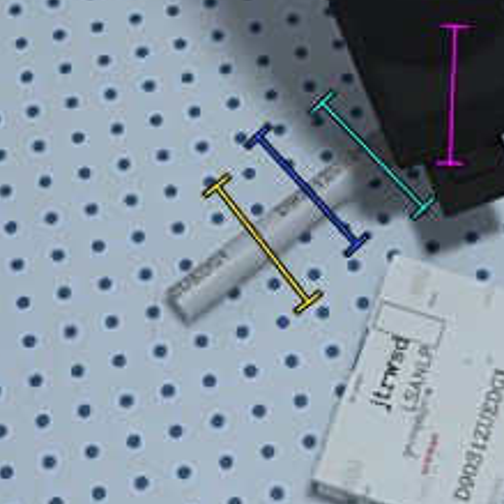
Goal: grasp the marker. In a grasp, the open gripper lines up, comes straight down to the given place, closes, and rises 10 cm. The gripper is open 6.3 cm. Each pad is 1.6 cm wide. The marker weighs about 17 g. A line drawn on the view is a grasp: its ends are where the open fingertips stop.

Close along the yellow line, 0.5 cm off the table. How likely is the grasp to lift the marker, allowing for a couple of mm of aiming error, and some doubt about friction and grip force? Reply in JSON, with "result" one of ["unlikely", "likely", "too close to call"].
{"result": "likely"}
